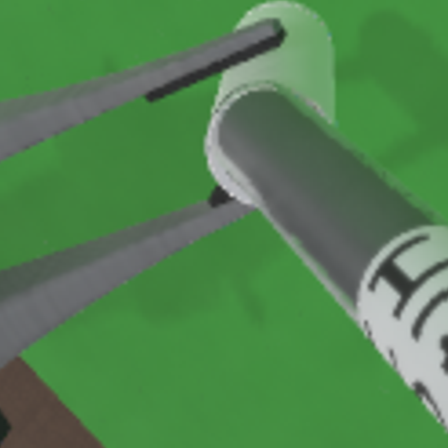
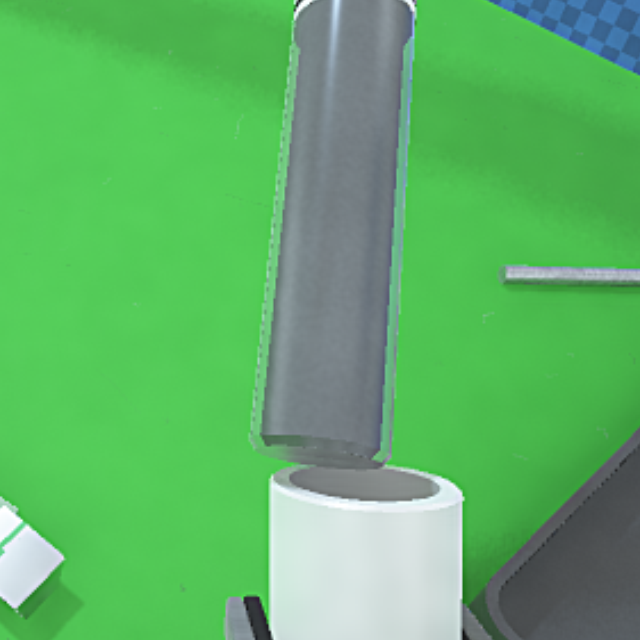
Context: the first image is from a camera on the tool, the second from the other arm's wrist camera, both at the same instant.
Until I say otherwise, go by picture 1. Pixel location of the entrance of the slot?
(271, 149)
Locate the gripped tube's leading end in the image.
(256, 127)
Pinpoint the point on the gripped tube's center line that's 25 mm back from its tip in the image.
(319, 189)
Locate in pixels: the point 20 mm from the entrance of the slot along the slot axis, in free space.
(265, 202)
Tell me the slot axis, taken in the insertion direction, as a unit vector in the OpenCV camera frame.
[0.04, -0.27, 0.96]
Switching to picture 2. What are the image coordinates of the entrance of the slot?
(362, 481)
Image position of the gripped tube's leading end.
(317, 458)
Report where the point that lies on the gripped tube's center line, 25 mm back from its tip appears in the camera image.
(334, 244)
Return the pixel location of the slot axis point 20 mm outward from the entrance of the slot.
(363, 295)
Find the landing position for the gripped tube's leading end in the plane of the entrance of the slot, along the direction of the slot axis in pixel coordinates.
(317, 481)
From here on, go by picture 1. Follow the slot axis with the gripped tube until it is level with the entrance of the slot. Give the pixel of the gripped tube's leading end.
(257, 121)
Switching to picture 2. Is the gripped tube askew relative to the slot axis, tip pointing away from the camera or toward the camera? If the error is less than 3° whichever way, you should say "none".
Toward
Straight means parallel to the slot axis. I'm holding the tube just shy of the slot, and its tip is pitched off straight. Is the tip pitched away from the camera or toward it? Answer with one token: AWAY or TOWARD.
TOWARD
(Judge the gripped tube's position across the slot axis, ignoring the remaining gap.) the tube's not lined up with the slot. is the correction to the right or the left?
to the right
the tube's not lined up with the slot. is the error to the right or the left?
to the left
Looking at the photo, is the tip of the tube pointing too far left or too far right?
It's pointing too far left.
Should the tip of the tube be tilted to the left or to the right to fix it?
The tip should be tilted to the right.
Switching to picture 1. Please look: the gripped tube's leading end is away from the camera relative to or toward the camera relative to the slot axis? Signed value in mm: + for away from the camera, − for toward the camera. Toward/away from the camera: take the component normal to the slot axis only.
-4.0
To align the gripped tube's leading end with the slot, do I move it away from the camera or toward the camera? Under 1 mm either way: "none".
Away
